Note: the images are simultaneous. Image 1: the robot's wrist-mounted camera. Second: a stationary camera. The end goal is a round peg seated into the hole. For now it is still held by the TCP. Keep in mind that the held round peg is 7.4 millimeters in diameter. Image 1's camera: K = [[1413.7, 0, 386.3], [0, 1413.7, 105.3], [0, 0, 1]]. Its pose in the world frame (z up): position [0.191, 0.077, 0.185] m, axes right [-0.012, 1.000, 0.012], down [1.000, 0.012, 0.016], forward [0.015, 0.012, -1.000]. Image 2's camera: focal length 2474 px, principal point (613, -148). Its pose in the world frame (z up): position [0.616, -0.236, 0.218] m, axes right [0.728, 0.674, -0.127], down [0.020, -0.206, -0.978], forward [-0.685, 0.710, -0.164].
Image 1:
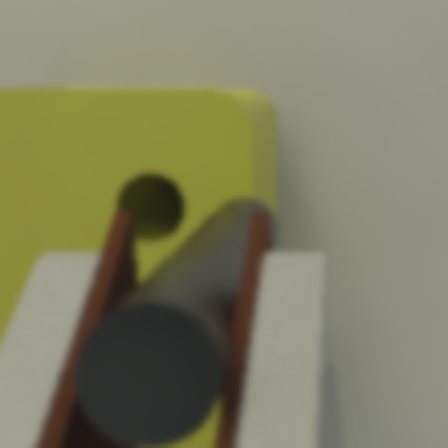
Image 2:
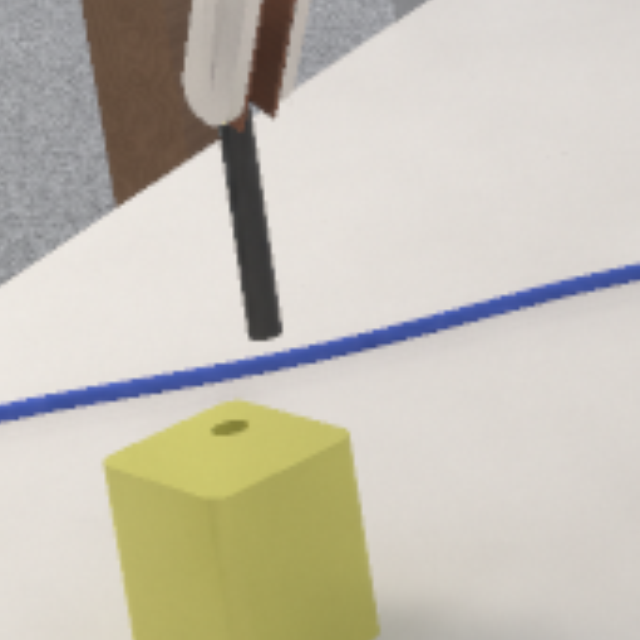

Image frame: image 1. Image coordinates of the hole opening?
(150, 207)

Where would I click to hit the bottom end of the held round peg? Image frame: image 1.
(243, 233)

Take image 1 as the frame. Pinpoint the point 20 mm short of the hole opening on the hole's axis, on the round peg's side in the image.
(119, 225)

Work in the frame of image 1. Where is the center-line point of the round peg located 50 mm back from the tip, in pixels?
(194, 307)

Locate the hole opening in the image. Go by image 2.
(230, 427)

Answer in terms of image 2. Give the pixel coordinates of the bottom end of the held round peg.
(265, 334)

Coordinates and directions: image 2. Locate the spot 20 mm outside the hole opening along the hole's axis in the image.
(215, 337)

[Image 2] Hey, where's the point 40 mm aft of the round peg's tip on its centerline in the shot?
(239, 151)

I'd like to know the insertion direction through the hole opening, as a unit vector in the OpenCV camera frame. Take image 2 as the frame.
[0.13, 0.98, 0.16]

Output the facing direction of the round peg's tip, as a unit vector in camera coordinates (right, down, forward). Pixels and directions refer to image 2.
[0.12, 0.98, 0.14]

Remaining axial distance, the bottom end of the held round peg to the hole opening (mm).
16 mm

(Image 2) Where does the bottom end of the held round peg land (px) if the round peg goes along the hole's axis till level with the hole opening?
(277, 407)

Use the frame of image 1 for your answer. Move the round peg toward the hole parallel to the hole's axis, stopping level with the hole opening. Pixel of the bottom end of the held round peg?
(256, 218)

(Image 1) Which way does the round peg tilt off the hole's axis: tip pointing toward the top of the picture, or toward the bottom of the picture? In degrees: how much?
Down, 1°

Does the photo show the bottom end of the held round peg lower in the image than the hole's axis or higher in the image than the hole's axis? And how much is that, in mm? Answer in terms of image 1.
Lower, 1 mm

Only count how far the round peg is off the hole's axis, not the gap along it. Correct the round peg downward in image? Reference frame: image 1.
No

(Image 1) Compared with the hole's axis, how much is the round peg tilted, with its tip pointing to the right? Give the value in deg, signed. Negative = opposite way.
-1

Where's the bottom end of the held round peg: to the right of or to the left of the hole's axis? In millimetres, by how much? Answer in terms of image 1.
Right, 12 mm

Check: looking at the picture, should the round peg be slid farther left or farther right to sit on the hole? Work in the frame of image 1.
Farther left
